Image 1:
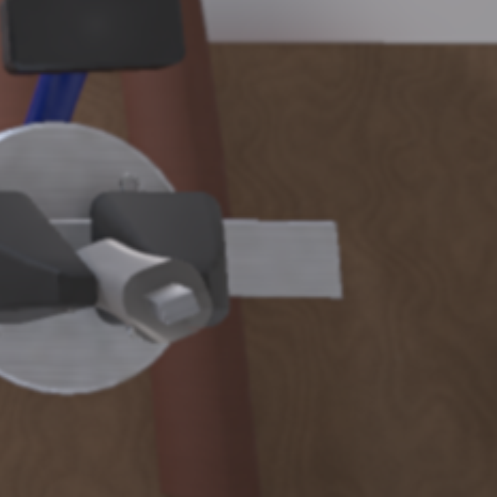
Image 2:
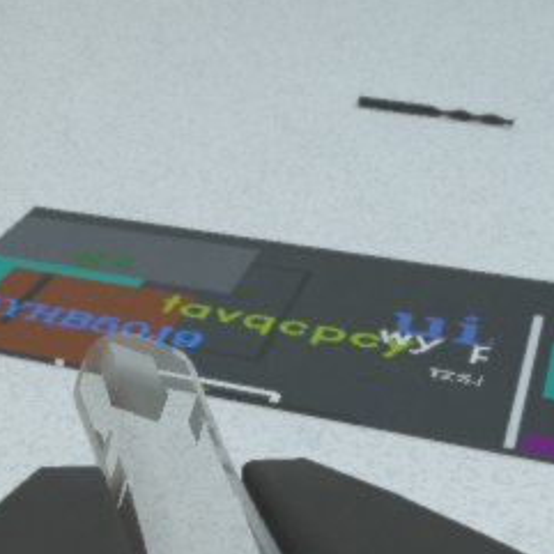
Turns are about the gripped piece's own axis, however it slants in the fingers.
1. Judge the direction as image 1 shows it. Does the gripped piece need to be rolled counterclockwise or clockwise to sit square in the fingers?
clockwise

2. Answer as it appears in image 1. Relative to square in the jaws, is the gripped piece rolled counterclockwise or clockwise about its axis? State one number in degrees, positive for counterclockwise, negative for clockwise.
22

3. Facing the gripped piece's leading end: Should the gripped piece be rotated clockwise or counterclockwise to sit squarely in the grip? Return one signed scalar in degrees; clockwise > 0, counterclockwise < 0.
22

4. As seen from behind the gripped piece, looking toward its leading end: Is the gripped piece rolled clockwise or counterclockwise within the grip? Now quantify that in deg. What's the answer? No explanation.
clockwise, 22°
